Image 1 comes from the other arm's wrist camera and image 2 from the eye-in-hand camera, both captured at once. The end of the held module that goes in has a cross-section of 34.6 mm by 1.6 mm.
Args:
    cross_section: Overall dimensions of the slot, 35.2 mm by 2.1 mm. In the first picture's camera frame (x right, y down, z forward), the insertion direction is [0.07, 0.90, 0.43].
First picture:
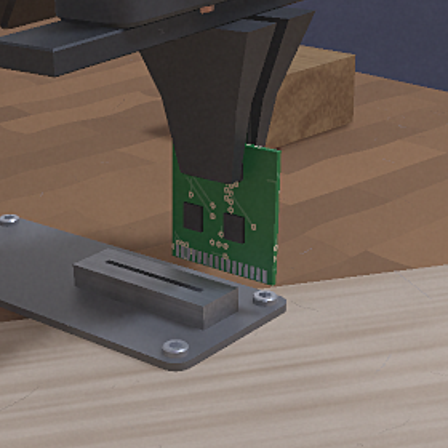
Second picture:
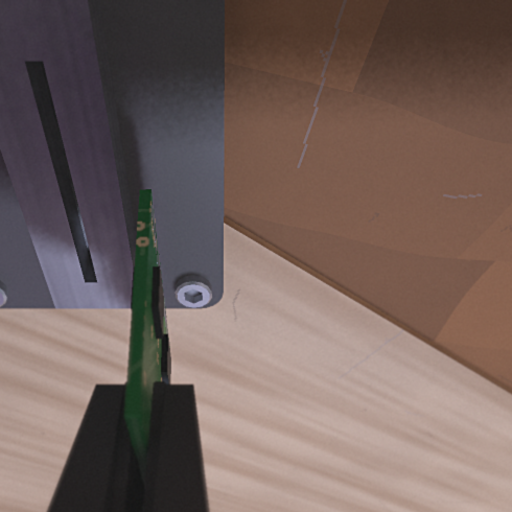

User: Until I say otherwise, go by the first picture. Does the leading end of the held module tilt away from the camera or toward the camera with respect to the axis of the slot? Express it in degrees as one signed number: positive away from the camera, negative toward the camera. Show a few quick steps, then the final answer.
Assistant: Leading end at (222, 269)
20 mm back along its center line: (223, 200)
If it were straight, that would be at (221, 201)
The difference has a component of 0.6 px away from the camera
At about 1.3 px/mm, that's 0.6 / 1.3 = 0.5 mm
Its tail end leans asin(0.5 / 20) = 1° that way, so its leading end points toward the camera
Final answer: -1
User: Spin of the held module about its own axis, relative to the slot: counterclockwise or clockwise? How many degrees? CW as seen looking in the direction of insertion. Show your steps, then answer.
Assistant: Across its leading end, its midline runs from (173, 255) to (274, 285)
Matched to the slot, that would run from (173, 255) to (274, 285)
So it's rolled about 0°
Final answer: 0°
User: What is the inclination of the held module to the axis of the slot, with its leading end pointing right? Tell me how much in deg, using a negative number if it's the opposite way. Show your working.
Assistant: Leading end at (222, 269)
20 mm back along its center line: (223, 200)
If it were straight, that would be at (221, 201)
The difference has a component of 2.1 px right
At about 3.78 px/mm, that's 2.1 / 3.78 = 0.6 mm
Its tail end leans asin(0.6 / 20) = 2° that way, so its leading end points left
Final answer: -2
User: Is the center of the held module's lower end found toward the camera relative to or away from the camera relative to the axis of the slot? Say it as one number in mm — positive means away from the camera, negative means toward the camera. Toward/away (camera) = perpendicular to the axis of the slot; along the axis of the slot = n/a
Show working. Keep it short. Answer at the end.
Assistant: The first picture: leading end at (222, 269), slot at (152, 275)
The second picture: leading end at (157, 280), slot at (67, 191)
Let g be the gap along the axis, d the offset away from the first picture's camera, and s the offset to the right in the first picture
s ≈ 19.1 mm
In the first picture it looks 0.7 mm out along the axis: 0.92 g + 0.4 d - 0.01 s = 0.7
In the second picture it looks 8.7 mm out along the axis: 0.62 g - 0.7 d + 0.35 s = 8.7
Solving: g = 1.6 mm, d = -1.5 mm
Final answer: -1.5
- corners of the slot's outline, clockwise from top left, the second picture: (24, 61), (42, 61), (97, 282), (84, 282)
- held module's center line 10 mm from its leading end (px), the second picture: (155, 327)
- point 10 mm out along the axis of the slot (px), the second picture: (56, 239)
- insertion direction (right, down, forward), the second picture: [0.00, -0.83, 0.55]
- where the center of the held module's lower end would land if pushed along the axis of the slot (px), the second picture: (158, 273)
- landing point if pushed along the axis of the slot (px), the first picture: (222, 275)
